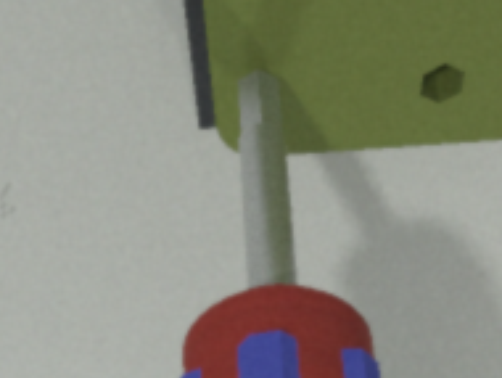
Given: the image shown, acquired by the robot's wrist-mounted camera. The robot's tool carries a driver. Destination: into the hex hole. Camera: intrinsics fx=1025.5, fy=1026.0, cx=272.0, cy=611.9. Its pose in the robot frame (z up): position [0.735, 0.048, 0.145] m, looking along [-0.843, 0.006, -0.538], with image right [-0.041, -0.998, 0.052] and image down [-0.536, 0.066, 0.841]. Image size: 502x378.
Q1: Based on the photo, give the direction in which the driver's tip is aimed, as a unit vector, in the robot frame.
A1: [0.13, 0.00, -0.99]

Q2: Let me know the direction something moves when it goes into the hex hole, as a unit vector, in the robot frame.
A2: [0.20, 0.00, -0.98]

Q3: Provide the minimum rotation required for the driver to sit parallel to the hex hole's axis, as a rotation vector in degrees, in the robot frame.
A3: [0, -4, 0]

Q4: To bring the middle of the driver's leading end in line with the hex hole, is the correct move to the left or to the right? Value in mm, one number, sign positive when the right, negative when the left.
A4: 24.2

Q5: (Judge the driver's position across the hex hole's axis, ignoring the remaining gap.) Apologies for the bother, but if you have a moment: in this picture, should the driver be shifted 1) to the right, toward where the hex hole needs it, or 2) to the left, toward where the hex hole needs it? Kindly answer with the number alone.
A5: 1

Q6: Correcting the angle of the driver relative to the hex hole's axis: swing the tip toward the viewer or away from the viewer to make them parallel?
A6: Toward

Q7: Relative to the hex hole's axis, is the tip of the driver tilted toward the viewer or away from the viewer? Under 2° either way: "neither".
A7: Away

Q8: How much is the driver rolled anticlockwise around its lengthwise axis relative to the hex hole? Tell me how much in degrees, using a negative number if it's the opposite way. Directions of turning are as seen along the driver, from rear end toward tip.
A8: -1

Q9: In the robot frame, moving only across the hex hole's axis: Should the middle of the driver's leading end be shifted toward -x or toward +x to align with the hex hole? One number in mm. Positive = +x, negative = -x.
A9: -3.2

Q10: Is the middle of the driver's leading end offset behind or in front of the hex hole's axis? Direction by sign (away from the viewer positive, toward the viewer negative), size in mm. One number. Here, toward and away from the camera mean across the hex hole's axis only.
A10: -6.6

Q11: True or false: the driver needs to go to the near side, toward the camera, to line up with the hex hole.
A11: False
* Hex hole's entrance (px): (442, 83)
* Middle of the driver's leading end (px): (258, 87)
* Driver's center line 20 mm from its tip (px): (266, 200)
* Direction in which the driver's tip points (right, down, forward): [-0.06, -0.91, 0.42]
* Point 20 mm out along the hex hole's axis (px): (460, 201)
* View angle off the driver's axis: 38°
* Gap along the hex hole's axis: 2.0 mm
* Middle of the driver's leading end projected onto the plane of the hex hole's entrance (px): (257, 76)
